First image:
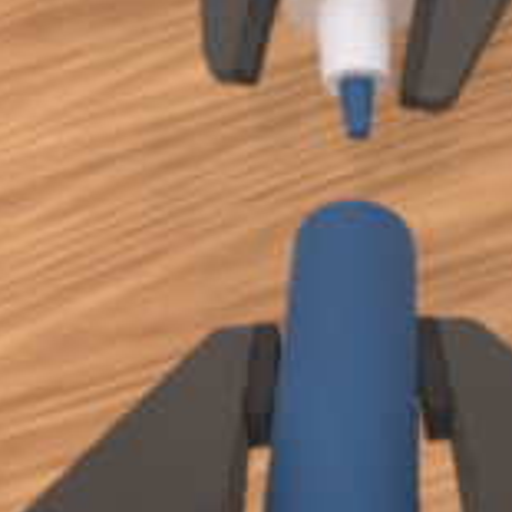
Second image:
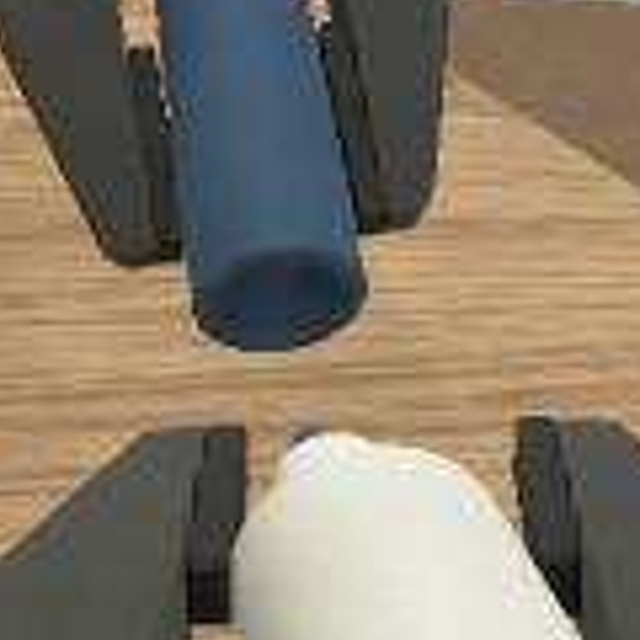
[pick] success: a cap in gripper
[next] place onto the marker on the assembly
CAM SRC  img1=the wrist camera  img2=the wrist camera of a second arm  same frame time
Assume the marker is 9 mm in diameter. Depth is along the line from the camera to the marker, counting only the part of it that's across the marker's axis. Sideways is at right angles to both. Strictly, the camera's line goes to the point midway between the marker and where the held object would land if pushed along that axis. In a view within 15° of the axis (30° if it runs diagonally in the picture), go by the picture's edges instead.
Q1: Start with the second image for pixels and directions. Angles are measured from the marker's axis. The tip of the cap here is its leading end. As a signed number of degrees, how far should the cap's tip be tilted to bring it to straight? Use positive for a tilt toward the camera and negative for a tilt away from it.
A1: +30°

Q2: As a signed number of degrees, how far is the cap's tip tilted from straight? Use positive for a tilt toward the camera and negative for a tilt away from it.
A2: -30°

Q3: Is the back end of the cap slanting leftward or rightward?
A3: It slants rightward.

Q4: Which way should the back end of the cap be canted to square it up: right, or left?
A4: It should be canted left.

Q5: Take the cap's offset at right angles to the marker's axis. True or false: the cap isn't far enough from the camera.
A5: True

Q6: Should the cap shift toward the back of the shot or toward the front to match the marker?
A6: Toward the back

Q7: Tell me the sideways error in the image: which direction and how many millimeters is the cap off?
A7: Right, 2.3 mm

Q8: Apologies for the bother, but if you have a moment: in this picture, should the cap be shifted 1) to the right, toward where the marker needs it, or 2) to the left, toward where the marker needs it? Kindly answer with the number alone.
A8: 2
